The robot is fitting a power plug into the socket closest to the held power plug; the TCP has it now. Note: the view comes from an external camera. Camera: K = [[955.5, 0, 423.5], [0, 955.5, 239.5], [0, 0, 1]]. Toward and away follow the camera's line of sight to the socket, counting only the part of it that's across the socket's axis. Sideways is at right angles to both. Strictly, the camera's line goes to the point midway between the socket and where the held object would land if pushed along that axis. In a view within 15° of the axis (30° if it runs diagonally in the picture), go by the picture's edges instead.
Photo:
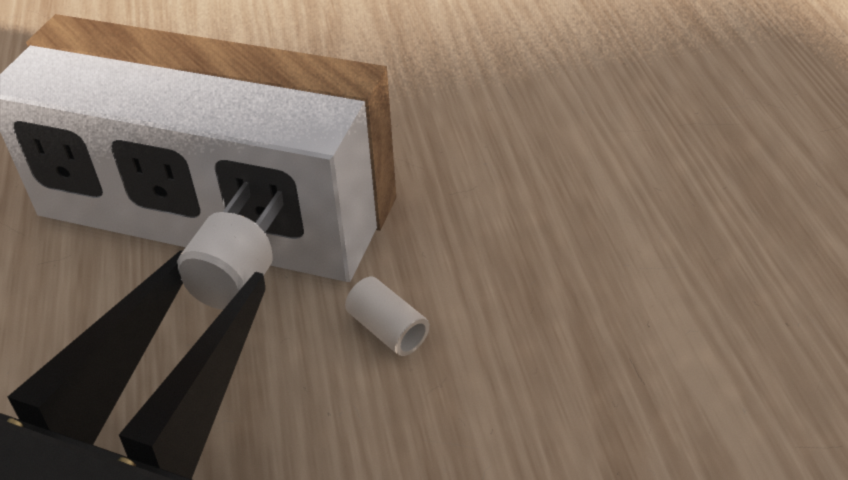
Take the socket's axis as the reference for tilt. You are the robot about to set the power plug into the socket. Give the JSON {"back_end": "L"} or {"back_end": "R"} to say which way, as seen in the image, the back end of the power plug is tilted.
{"back_end": "L"}
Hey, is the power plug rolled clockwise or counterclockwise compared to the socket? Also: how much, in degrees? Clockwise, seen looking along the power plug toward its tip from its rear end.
Clockwise, 3 deg
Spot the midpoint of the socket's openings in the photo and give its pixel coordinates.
(259, 200)
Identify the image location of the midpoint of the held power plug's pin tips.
(266, 203)
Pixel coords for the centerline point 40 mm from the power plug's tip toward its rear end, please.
(210, 283)
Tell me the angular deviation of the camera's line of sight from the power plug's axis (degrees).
52 deg
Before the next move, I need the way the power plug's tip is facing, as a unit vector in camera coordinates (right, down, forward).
[0.34, -0.67, 0.65]
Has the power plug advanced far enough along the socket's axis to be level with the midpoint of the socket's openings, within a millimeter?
Yes
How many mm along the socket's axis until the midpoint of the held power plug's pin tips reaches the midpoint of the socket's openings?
0.5 mm
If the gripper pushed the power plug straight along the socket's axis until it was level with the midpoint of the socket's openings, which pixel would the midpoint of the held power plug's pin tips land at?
(266, 202)
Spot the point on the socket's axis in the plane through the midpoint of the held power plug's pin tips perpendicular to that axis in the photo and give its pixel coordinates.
(259, 201)
